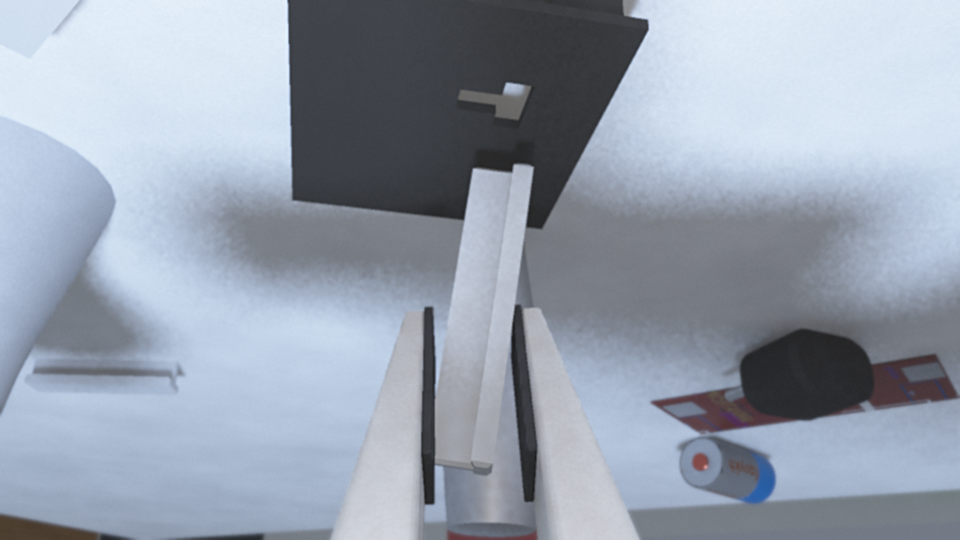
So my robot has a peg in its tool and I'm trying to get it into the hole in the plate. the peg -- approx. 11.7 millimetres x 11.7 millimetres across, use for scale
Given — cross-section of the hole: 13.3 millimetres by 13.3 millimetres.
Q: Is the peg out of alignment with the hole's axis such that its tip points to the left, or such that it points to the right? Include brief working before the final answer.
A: Tip at (502, 173)
50 mm back along its center line: (465, 420)
If it were straight, that would be at (499, 417)
The difference has a component of 34.5 px to the left
At about 5.69 px/mm, that's 34.5 / 5.69 = 6.1 mm
Its tail end leans asin(6.1 / 50) = 7° that way, so its tip points to the right
Answer: right

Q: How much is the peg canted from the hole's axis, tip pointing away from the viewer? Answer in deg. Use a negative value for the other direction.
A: -5

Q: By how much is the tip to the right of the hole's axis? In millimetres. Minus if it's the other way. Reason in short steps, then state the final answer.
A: Tip at (502, 173), hole at (492, 104)
Gap along the axis ≈ 8.1 mm
Pushed straight in, it lands at (503, 140)
Its miss has a component of 11.4 px to the right
Scale that way ≈ 5.06 px/mm
Offset = 11.4 / 5.06 = 2.3 mm
Answer: +2.3

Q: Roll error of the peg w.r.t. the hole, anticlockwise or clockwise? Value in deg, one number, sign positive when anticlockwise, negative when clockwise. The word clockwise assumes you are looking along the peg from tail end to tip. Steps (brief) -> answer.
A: Across its tip, its midline runs from (477, 170) to (527, 177)
Matched to the hole, that would run from (478, 168) to (527, 179)
So it's rolled about 10° anticlockwise
Answer: +10

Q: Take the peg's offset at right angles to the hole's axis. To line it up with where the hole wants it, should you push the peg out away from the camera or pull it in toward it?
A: Pull in

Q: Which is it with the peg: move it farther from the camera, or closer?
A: Move it closer to the camera, 11.8 mm.

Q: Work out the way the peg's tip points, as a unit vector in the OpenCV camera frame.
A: [0.15, -0.93, 0.35]

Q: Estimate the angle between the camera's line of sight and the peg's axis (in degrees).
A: 62
